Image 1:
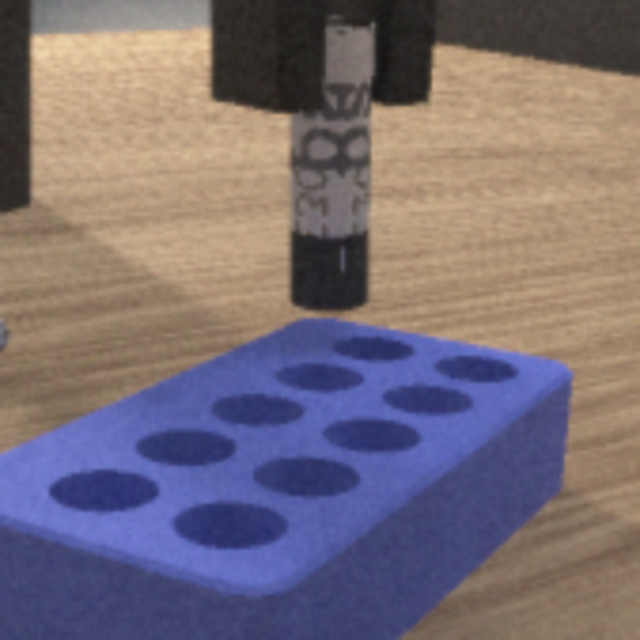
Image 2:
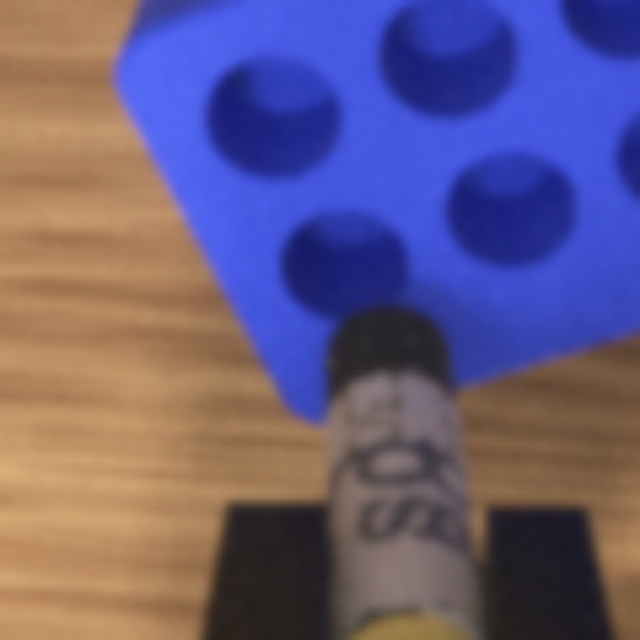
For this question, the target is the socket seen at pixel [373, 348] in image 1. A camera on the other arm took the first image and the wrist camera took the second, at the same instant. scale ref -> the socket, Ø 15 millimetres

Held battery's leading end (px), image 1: [328, 301]
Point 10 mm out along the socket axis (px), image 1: [376, 295]
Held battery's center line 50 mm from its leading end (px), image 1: [330, 23]
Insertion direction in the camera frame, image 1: [-0.03, 0.95, 0.32]
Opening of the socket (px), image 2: [344, 266]
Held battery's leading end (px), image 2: [387, 356]
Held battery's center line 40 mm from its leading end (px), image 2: [404, 593]
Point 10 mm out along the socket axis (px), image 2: [342, 313]
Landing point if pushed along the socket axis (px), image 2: [387, 319]
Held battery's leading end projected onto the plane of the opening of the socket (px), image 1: [327, 343]

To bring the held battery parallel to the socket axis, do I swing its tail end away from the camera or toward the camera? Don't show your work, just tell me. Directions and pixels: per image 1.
Away

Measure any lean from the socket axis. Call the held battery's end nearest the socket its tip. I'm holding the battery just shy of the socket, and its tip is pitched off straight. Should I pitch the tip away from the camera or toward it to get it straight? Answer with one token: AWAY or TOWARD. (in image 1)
TOWARD

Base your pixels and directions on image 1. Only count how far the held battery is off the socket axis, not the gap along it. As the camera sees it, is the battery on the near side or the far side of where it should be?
the far side

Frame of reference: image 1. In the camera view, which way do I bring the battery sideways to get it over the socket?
To the right

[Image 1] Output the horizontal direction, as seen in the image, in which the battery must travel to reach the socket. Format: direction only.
right

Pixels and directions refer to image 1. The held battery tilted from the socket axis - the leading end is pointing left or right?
Right

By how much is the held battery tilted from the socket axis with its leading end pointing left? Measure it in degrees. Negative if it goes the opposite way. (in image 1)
-2

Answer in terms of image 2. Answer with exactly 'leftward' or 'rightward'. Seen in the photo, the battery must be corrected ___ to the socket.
leftward

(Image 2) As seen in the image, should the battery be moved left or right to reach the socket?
Left
